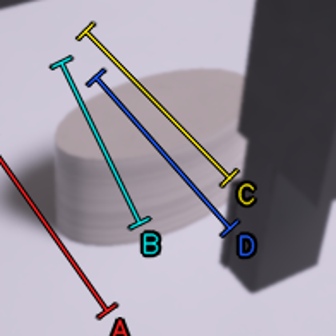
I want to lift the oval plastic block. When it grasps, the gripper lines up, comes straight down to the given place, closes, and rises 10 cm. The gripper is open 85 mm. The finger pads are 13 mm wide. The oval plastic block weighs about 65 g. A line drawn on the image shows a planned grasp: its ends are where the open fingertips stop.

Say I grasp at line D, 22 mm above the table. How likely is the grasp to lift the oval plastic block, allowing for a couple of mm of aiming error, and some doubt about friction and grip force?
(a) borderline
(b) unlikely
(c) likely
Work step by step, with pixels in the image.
Open fingertips: (96, 77) and (229, 228)
Way in: clear.
The fingers overlap it by 14 mm from their tips.
Width at the pads: 35 mm
Once gripped, the pads press on it head-on.
Weight: about 65 g
Center of mass: (155, 155), 0 mm horizontally from the middle of where it's gripped
The pads can hold that.
Answer: c
